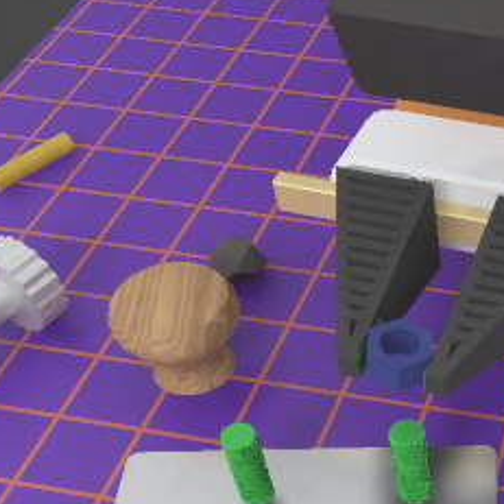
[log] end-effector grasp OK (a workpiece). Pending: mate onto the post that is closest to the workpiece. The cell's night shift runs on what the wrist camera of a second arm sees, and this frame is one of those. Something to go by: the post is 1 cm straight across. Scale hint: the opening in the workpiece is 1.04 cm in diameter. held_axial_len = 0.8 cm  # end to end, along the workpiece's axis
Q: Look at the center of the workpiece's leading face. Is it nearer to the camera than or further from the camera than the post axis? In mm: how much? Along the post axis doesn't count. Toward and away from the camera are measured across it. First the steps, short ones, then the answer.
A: Leading end at [400, 367], post at [406, 431]
Gap along the axis ≈ 21.5 mm
Pushed straight on, it lands at [409, 426]
Its miss has a component of 5.0 px further from the camera
Scale that way ≈ 2.64 px/mm
Offset = 5.0 / 2.64 = 1.9 mm
Answer: further, 1.9 mm
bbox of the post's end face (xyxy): [389, 419, 424, 444]
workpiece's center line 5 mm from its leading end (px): [400, 353]
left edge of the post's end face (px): [389, 434]
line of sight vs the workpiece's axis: 46°
